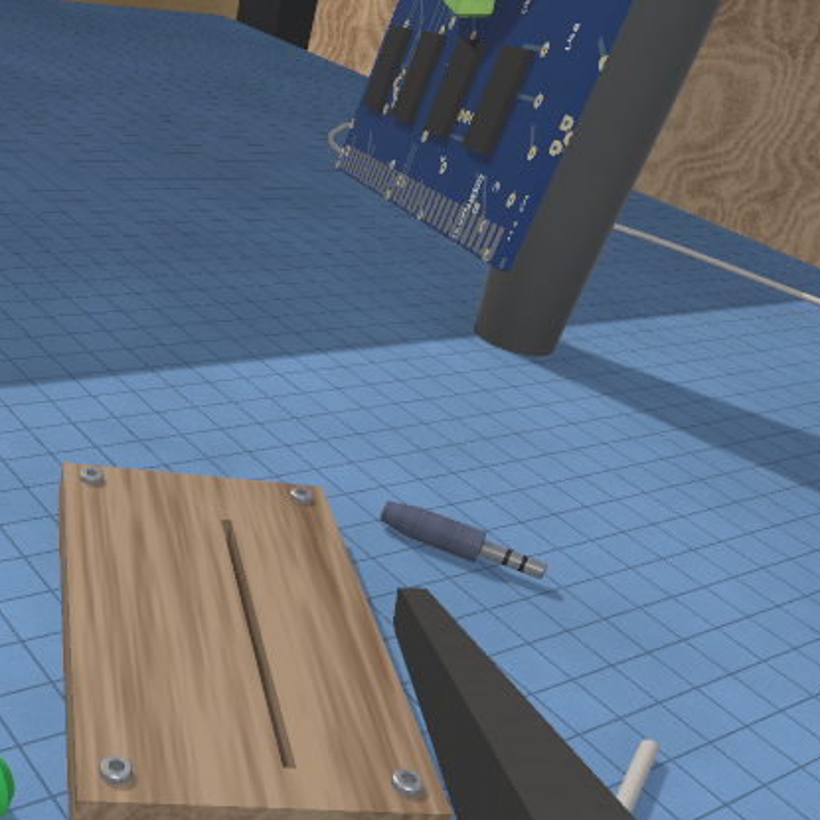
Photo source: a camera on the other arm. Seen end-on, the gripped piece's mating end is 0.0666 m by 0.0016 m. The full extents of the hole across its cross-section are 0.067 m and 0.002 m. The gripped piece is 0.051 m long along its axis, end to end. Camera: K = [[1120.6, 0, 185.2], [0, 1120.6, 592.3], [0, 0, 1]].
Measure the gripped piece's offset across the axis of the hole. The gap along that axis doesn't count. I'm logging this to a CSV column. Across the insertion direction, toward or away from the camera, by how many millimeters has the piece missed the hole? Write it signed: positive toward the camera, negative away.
-3.3
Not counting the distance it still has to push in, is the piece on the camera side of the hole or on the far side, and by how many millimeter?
On the far side, 3.3 mm.
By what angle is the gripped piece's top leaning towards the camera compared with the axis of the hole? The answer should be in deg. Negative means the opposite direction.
-10
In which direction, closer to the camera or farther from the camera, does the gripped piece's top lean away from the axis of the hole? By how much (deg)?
Farther, 10 degrees
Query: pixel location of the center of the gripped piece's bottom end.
x=405, y=210
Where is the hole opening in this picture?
x=253, y=626
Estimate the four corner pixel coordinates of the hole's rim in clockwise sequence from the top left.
x=221, y=521, x=231, y=522, x=295, y=764, x=281, y=763
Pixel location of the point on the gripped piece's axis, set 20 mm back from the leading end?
x=468, y=54
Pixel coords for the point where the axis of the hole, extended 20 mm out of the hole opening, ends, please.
x=278, y=526
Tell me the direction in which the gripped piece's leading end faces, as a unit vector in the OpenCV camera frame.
[-0.32, 0.85, 0.43]
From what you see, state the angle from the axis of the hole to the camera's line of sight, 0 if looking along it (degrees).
54 degrees
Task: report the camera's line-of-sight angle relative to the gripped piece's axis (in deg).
86 degrees
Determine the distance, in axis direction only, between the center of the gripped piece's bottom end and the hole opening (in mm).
70.7 mm
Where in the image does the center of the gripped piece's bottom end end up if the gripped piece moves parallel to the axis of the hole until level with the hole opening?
x=289, y=624
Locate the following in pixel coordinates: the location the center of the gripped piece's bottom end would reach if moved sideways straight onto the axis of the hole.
x=360, y=206
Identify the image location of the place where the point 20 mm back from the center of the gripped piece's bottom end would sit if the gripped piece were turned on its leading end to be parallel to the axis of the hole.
x=450, y=50
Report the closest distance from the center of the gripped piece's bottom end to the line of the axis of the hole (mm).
6.8 mm
